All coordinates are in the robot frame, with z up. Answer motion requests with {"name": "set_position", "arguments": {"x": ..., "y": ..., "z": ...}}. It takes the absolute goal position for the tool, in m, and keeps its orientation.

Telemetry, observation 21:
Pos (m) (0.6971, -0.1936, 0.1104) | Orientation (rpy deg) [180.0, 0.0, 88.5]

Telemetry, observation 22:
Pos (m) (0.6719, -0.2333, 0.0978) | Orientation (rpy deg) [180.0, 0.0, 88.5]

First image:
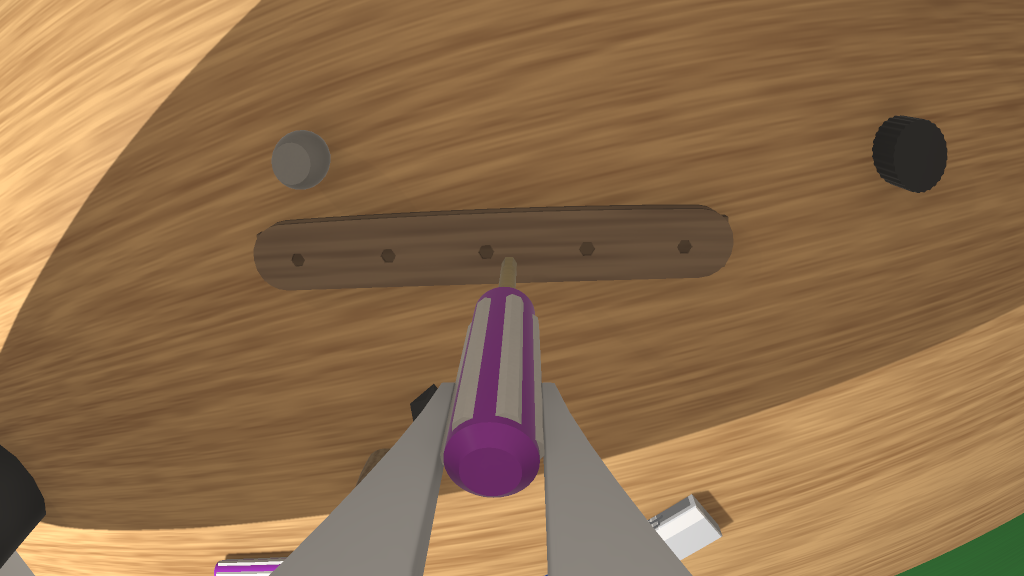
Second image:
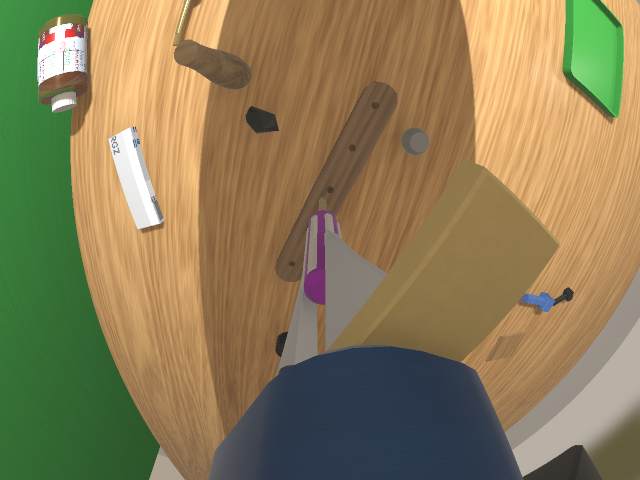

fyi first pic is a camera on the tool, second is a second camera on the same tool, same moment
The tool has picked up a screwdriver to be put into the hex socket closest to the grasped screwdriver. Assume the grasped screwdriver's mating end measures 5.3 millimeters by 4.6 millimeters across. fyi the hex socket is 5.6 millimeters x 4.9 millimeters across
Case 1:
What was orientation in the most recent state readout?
[180.0, 0.0, 88.5]

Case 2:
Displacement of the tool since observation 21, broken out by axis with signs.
(-0.0252, -0.0397, -0.0126)
